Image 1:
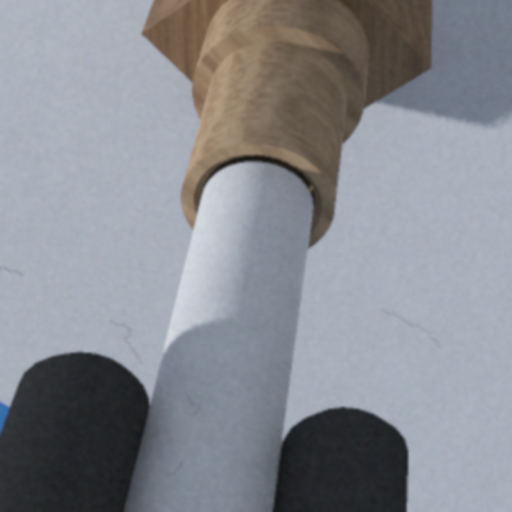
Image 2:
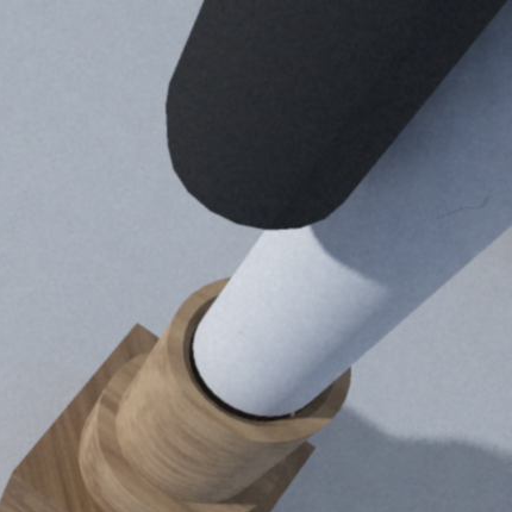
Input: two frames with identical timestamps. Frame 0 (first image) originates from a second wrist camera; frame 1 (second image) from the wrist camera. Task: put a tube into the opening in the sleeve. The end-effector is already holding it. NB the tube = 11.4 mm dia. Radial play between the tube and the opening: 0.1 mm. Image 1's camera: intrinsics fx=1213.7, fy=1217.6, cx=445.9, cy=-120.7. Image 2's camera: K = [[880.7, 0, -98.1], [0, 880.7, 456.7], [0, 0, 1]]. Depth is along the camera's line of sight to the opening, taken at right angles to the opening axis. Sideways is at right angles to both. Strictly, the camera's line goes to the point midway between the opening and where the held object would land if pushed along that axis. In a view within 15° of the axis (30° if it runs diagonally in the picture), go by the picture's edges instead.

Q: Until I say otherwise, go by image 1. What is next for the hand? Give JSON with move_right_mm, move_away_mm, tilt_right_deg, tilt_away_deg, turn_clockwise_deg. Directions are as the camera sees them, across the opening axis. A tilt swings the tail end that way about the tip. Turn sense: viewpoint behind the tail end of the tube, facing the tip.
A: {"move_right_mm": 0.0, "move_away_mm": 0.0, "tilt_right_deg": 0, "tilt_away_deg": 0, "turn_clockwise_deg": 0}

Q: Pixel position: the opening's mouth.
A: (258, 204)

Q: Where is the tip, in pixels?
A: (257, 204)

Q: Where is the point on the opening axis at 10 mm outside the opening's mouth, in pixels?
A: (243, 278)

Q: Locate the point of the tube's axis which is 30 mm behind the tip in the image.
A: (206, 469)

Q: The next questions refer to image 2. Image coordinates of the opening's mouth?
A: (259, 356)

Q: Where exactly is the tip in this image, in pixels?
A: (259, 354)

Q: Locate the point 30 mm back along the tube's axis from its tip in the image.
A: (487, 101)

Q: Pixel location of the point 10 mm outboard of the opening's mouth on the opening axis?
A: (313, 296)

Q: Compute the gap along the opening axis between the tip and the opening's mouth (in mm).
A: 0.2 mm

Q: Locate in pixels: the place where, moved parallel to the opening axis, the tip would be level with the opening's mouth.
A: (258, 355)

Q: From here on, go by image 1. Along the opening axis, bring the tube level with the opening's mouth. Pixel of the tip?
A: (257, 203)

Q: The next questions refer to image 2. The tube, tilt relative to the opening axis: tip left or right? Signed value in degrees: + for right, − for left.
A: 0.0
